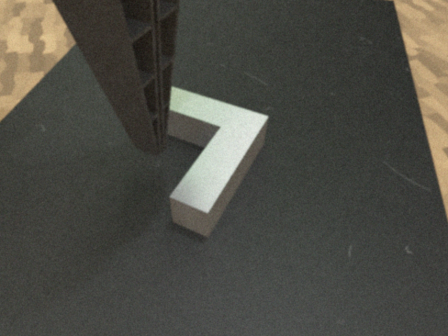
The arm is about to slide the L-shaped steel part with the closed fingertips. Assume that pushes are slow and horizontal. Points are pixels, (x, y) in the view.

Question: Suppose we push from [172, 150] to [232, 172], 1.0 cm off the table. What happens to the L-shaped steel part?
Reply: It slides, and turns counterclockwise by about 15° (seen from above).
